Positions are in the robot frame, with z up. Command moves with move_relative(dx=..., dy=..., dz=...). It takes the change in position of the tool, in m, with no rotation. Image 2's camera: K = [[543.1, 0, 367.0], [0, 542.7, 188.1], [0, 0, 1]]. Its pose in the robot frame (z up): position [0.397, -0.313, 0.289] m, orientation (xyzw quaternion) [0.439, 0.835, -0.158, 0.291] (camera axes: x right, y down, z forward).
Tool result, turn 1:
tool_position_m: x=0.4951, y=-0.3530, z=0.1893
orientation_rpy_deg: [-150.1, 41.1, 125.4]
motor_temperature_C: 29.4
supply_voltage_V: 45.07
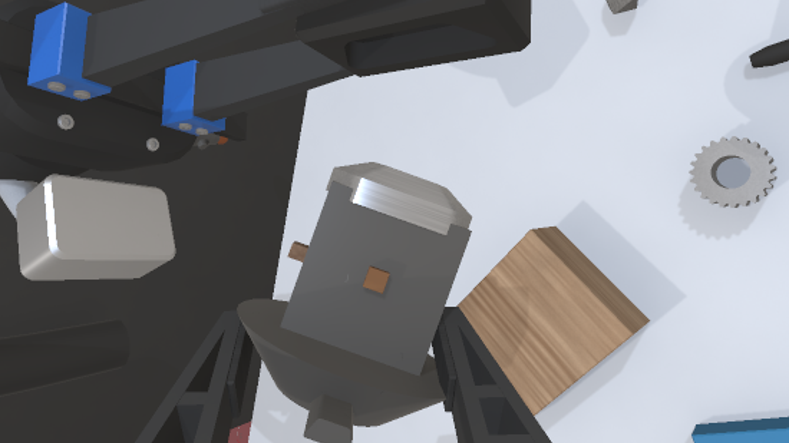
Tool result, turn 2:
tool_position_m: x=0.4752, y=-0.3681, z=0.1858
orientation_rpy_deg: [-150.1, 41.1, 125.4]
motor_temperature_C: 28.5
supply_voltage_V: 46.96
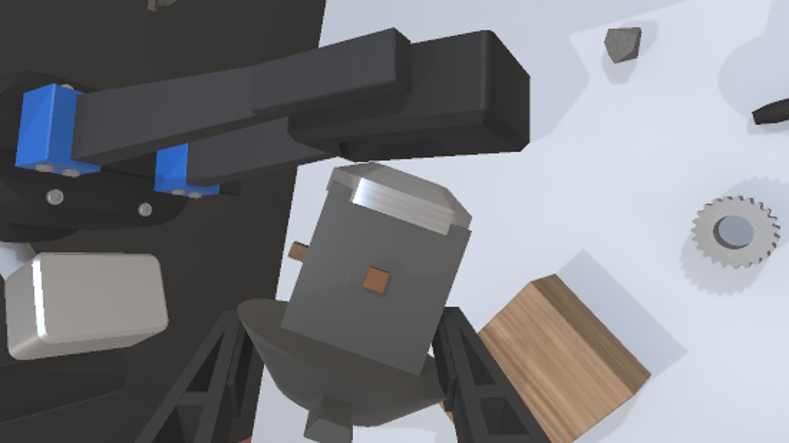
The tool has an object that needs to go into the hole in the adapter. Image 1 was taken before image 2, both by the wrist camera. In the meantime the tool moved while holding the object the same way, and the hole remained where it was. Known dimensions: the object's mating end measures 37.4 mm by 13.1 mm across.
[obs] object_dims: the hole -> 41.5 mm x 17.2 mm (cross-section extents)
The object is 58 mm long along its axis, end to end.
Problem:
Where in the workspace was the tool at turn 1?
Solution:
x=0.4951, y=-0.3530, z=0.1893
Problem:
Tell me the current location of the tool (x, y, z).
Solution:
x=0.4752, y=-0.3681, z=0.1858
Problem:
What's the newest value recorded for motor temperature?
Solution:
28.5 C
